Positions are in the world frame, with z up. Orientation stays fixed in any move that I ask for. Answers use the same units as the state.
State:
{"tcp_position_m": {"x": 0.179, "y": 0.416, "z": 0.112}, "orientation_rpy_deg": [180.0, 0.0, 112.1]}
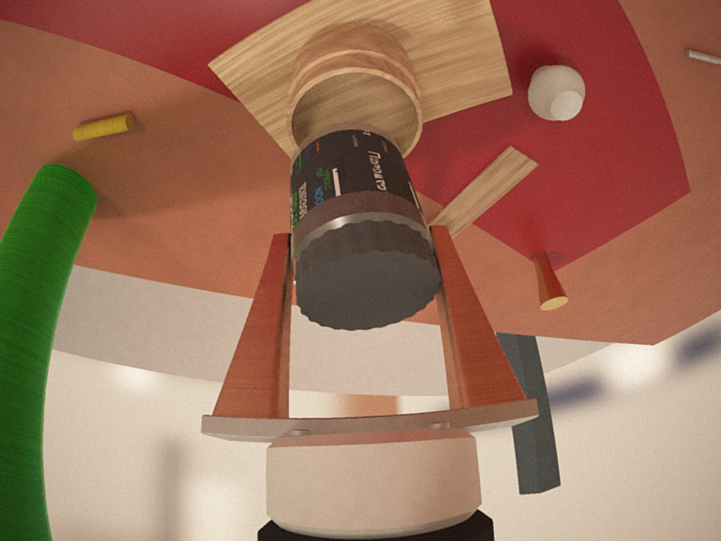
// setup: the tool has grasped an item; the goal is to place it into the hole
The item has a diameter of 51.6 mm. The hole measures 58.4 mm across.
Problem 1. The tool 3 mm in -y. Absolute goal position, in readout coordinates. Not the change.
{"x": 0.179, "y": 0.413, "z": 0.112}
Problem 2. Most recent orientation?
[180.0, 0.0, 112.1]
